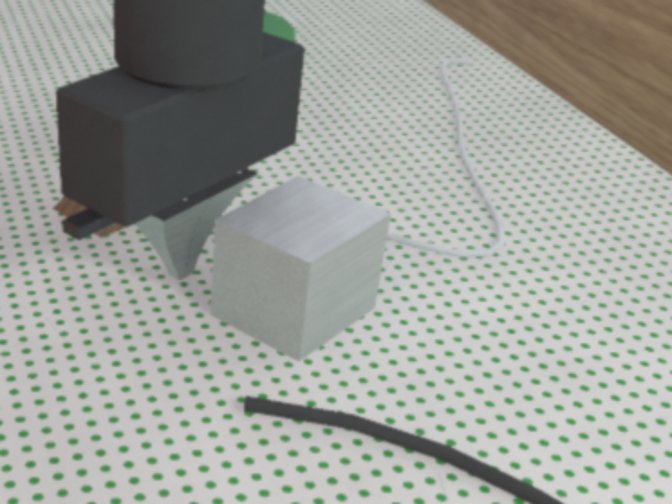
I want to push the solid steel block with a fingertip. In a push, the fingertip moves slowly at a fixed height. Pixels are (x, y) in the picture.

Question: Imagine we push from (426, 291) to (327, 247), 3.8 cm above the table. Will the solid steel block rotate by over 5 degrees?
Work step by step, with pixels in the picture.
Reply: In the picture, it goes mostly left.
The center of mass is at (298, 265). Projected to the push's height, it's at (301, 236).
The push's line passes through the center of mass.
Pushing left, through the center of mass, slides it with almost no turn.
Answer: No
